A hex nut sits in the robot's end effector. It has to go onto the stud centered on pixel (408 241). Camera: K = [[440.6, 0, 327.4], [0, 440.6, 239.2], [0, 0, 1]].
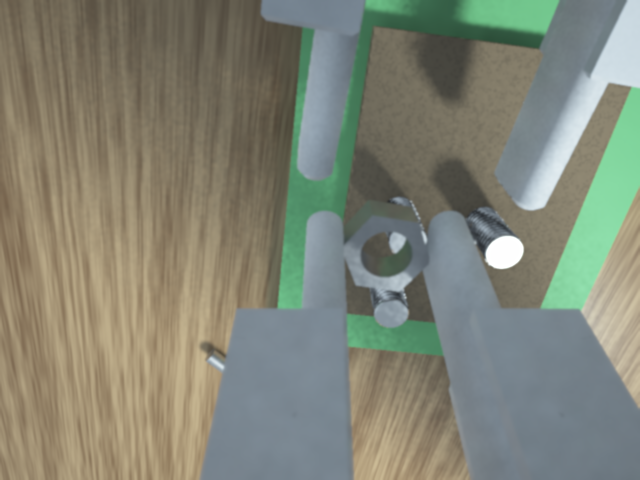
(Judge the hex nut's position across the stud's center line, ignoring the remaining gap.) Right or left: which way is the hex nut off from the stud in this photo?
It's off to the left.
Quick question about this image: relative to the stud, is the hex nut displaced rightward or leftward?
It's displaced leftward.
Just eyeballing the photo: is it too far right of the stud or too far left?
It's too far left.
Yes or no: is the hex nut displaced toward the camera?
Yes
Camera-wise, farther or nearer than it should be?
Nearer
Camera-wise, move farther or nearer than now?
Farther
